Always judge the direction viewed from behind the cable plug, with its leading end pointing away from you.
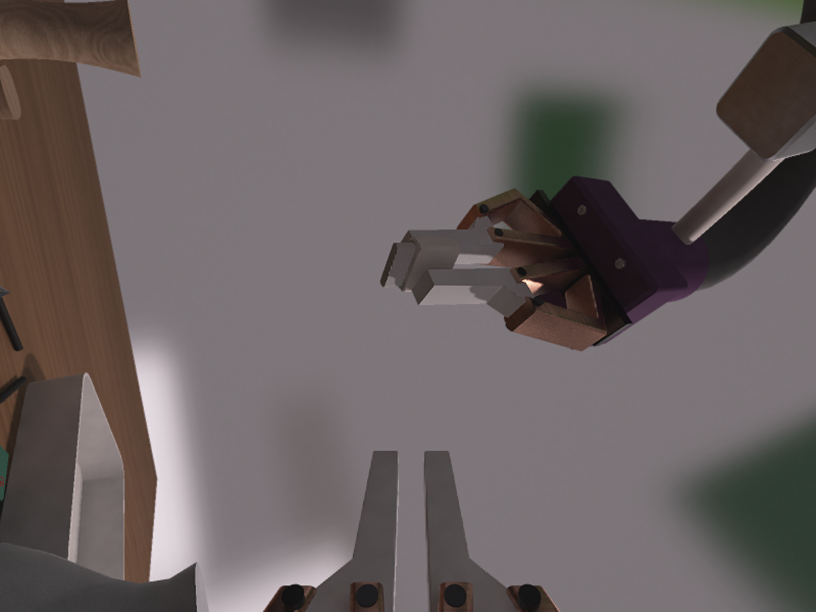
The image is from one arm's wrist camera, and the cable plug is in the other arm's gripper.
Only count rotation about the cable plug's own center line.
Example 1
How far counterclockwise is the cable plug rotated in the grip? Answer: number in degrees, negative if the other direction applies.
-15.4

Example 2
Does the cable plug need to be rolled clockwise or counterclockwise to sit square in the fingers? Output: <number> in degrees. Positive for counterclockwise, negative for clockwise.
15.4
